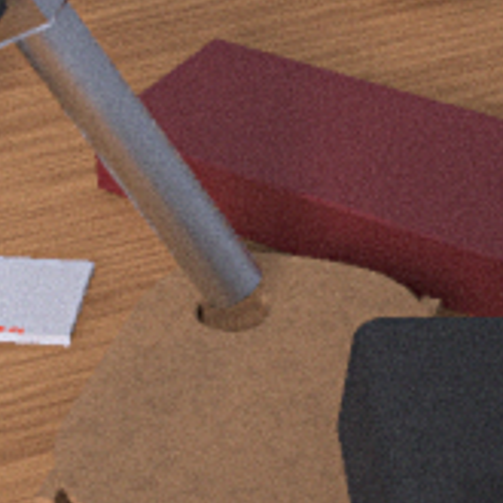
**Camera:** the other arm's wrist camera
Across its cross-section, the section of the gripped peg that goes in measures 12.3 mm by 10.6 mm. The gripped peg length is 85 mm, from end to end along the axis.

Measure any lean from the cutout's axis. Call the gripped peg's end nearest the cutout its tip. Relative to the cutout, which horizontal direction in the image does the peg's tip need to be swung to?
Left
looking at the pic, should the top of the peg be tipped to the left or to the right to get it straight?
right
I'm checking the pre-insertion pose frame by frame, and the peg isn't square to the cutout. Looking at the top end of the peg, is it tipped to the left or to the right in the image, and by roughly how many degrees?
To the left, about 30°
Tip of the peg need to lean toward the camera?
No
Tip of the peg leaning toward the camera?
Yes
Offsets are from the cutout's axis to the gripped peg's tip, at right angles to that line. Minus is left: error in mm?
1 mm
